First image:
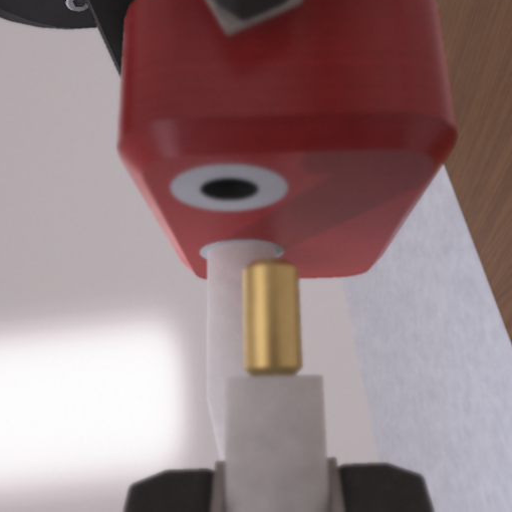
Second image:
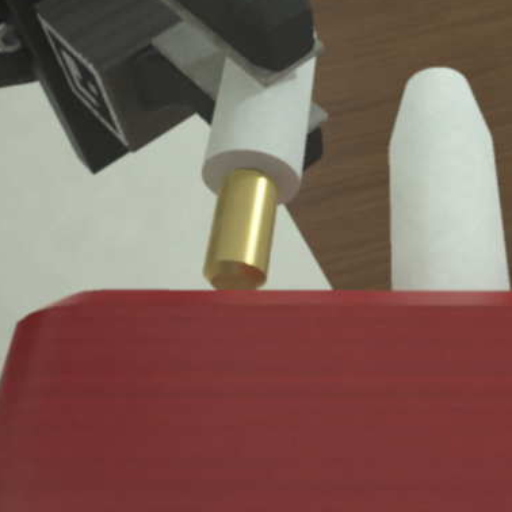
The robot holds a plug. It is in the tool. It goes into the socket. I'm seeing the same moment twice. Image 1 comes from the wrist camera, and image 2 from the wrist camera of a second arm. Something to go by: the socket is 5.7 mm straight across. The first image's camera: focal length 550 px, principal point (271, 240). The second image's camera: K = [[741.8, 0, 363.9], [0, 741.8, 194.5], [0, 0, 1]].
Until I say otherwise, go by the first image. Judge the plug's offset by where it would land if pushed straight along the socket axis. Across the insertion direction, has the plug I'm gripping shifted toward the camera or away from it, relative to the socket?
It has shifted away from the camera.
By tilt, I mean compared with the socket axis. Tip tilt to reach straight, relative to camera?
2.5° away from the camera.
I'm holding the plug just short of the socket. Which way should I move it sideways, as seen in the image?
Left.
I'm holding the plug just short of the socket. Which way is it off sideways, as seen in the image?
Right.
